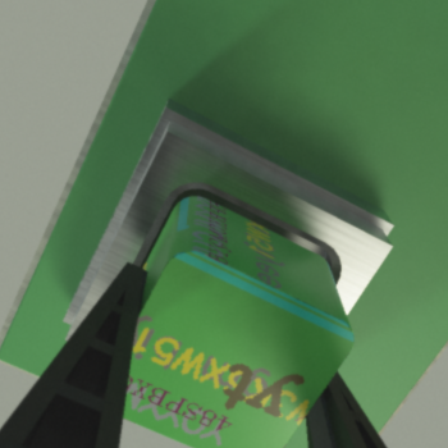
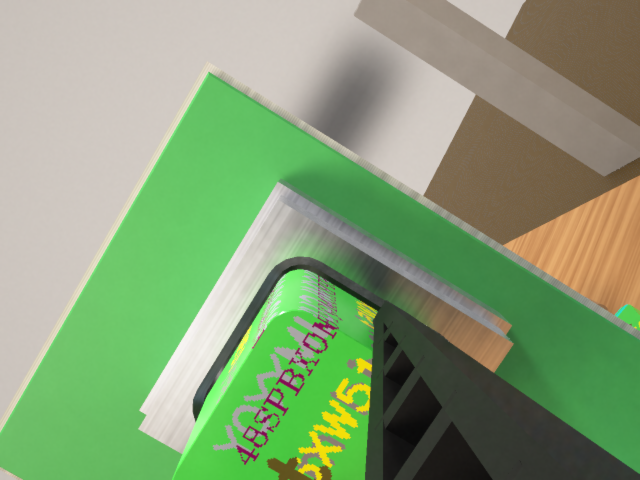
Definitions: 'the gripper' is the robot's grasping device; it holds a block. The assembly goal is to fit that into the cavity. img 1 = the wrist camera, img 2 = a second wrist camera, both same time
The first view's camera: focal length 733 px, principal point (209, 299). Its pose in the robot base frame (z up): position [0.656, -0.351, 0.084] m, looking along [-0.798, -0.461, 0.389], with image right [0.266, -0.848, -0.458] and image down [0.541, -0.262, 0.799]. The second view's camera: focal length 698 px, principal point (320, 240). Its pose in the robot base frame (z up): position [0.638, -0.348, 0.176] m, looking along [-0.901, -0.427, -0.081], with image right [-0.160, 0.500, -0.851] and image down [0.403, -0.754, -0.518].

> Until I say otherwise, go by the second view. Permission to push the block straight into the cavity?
Yes. It's lined up and straight, so slide it straight in.
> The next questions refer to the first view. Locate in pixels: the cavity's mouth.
(223, 294)
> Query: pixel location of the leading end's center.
(222, 297)
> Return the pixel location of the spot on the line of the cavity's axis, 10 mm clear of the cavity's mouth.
(224, 314)
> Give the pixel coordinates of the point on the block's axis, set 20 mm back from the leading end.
(223, 339)
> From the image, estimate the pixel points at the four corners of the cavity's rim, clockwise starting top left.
(184, 181), (342, 260), (257, 393), (109, 327)
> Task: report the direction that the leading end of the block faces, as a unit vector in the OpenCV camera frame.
[0.01, -0.43, 0.90]
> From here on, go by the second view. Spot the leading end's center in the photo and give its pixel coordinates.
(323, 387)
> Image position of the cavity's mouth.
(324, 386)
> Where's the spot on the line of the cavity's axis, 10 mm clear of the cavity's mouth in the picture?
(324, 405)
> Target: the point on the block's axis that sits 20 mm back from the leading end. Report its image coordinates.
(324, 428)
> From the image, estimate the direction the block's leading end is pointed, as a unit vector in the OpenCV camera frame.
[0.00, -0.15, 0.99]
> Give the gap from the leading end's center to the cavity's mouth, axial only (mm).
1.2
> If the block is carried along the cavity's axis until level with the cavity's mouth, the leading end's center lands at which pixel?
(323, 385)
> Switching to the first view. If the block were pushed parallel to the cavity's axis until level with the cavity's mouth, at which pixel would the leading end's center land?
(222, 295)
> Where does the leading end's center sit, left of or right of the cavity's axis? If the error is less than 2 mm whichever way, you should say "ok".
ok
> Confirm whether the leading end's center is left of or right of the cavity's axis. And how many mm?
0.2 mm left
